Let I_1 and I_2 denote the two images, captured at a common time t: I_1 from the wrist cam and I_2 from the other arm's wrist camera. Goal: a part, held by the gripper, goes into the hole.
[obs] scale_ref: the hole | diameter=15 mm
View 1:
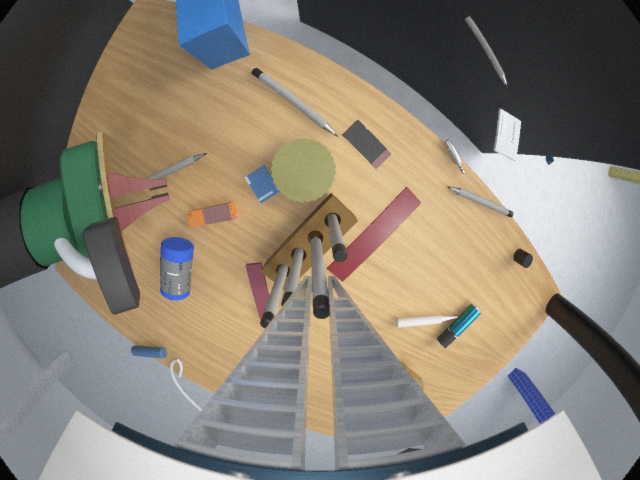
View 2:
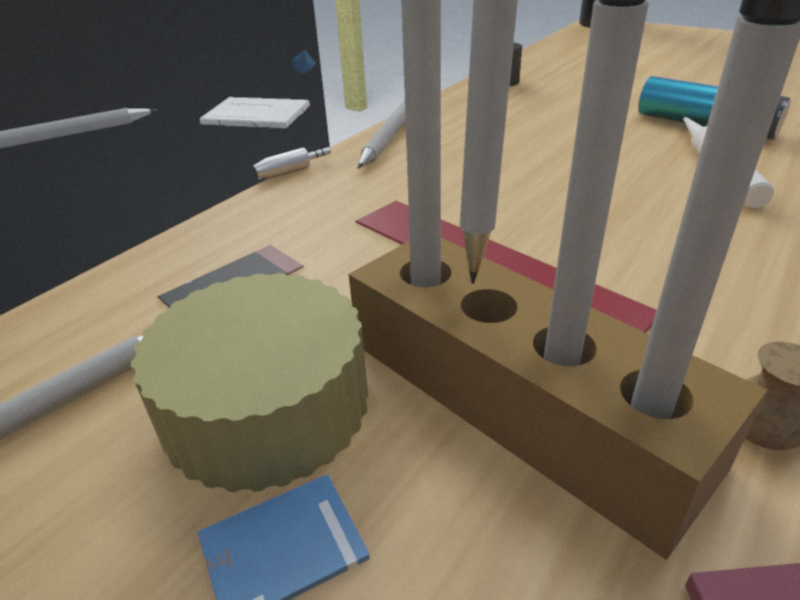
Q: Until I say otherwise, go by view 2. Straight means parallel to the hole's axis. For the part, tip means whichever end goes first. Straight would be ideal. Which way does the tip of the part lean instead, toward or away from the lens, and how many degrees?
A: Toward the lens, 3°

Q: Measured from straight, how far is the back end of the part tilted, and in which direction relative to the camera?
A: 3°, away from the camera

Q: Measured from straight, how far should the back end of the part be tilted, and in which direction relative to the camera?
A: 3°, toward the camera

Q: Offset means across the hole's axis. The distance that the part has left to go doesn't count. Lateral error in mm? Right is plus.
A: -4.5 mm

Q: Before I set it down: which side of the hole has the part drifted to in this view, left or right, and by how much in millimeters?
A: Left, 4.5 millimeters

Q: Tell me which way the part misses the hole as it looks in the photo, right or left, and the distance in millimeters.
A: Left, 4.5 millimeters

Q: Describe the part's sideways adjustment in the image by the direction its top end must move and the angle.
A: Left, 2°
